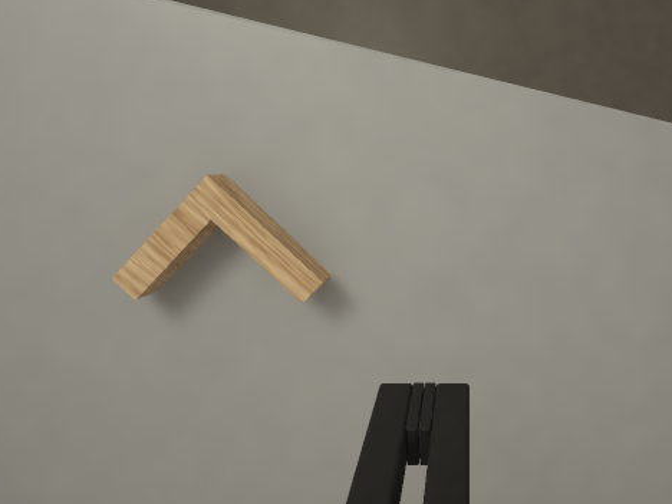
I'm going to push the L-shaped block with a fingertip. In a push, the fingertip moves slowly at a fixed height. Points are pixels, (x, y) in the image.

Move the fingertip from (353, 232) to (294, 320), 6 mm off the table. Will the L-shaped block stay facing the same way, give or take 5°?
No
